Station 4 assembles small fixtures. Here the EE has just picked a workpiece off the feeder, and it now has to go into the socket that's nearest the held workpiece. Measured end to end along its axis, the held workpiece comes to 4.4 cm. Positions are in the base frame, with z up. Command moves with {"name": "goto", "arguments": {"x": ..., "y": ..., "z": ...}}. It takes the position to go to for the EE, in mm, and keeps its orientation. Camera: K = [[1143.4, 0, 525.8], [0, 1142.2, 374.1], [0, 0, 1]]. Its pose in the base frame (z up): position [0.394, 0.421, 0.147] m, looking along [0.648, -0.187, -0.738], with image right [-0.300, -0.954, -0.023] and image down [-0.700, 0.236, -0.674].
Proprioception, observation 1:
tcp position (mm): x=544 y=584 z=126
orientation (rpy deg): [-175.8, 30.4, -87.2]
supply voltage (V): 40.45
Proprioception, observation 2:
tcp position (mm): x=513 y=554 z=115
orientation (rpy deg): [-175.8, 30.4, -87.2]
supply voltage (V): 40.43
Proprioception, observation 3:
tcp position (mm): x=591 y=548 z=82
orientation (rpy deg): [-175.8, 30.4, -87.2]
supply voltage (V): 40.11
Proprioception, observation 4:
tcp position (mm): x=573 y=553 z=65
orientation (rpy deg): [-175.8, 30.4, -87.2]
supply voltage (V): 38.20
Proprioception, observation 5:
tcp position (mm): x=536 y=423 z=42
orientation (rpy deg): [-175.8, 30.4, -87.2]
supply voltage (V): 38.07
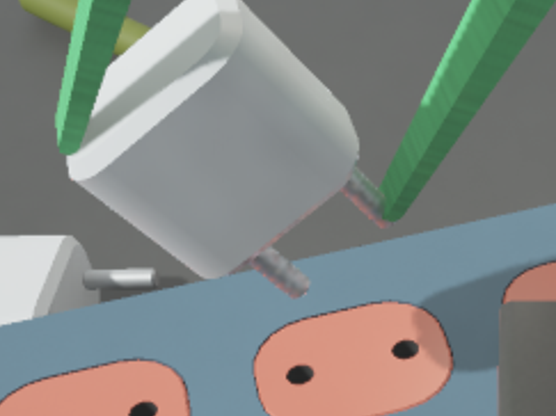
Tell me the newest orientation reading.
[-175.8, 30.4, -87.2]
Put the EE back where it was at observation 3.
{"name": "goto", "arguments": {"x": 591, "y": 548, "z": 82}}
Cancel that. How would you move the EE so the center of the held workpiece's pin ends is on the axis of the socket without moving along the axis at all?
{"name": "goto", "arguments": {"x": 535, "y": 425, "z": 42}}
